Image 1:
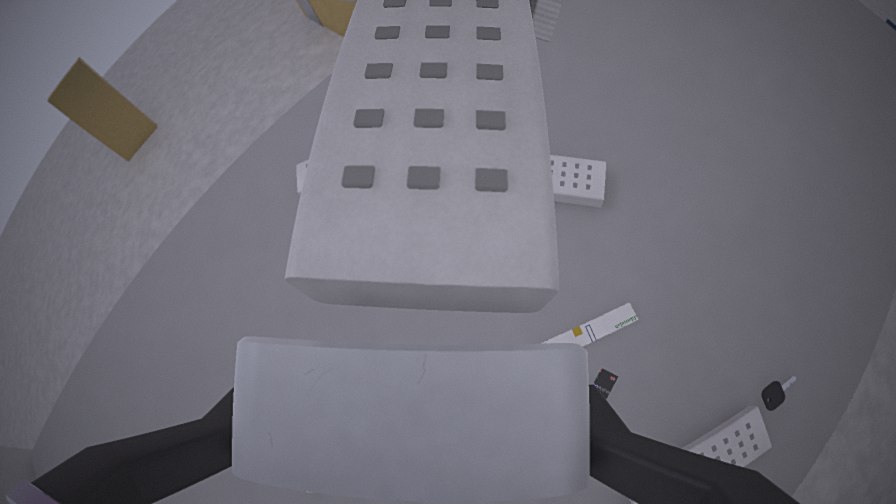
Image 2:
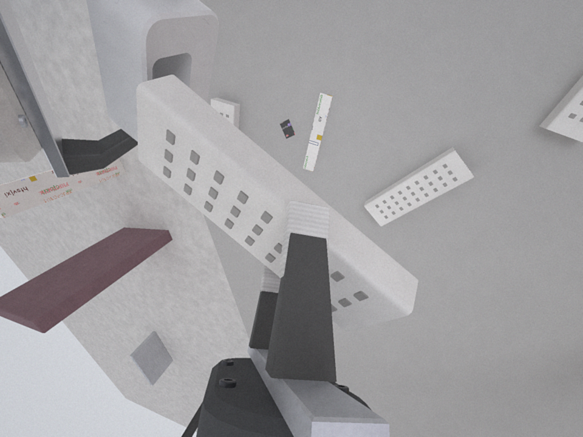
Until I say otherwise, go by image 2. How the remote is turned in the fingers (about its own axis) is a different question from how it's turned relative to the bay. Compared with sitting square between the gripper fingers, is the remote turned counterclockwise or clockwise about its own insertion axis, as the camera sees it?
Clockwise
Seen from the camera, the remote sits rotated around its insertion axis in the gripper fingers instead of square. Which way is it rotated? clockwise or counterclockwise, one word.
clockwise
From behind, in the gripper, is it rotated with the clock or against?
with
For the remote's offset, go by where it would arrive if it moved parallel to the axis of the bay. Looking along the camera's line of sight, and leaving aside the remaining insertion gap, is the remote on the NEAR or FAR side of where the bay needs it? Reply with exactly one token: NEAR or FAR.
NEAR
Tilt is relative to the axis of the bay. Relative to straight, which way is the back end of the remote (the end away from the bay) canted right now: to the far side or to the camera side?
Far side
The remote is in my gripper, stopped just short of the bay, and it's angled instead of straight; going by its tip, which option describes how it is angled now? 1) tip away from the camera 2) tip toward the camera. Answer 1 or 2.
2
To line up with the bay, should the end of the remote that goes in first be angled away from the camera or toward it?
away
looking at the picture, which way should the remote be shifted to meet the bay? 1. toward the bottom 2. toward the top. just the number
2
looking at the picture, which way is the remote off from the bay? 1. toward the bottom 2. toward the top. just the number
1
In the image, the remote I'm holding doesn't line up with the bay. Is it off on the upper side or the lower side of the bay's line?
lower
